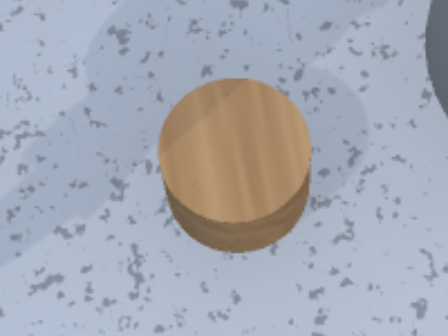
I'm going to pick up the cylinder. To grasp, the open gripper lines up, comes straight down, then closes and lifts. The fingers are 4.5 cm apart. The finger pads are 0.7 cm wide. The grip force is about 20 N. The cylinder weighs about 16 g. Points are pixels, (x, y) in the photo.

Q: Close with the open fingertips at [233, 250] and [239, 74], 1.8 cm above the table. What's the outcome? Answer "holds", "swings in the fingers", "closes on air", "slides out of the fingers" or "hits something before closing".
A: holds
